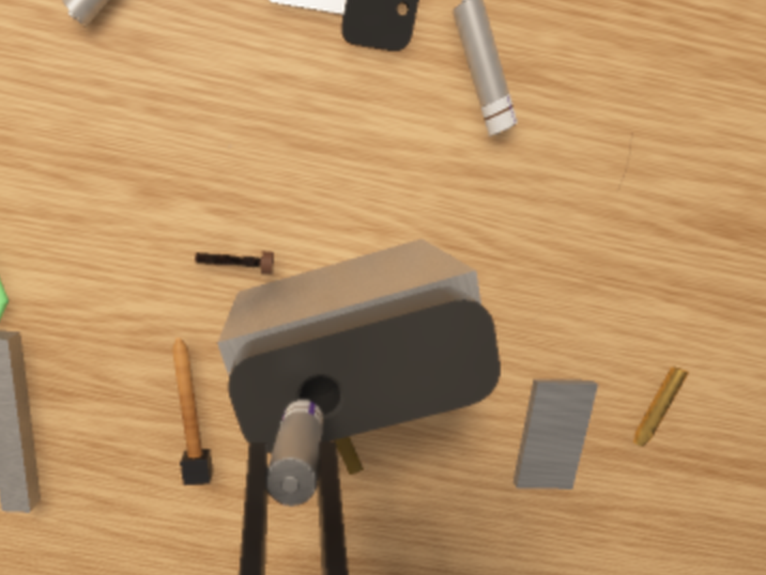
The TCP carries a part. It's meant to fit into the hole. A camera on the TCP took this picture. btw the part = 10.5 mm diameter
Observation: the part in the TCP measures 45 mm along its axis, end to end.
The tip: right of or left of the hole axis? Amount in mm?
5.3 mm left
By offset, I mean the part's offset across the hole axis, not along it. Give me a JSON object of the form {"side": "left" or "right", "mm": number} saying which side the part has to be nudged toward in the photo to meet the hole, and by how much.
{"side": "right", "mm": 5.3}
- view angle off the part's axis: 17.2°
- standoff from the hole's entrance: 13.4 mm
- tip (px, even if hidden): [303, 419]
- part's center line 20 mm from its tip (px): [298, 443]
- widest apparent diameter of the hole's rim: 41 px
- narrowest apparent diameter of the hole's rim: 38 px
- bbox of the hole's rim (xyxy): [299, 377, 340, 416]
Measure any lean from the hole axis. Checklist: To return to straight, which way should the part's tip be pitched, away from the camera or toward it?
The tip should be pitched 5.8° toward the camera.
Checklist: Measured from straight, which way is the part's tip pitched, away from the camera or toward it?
The tip is pitched 5.8° away from the camera.
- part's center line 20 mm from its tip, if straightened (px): [304, 451]
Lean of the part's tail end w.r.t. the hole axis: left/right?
left
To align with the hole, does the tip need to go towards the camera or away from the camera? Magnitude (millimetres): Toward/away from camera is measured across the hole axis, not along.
0.7 mm towards
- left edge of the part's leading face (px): [284, 420]
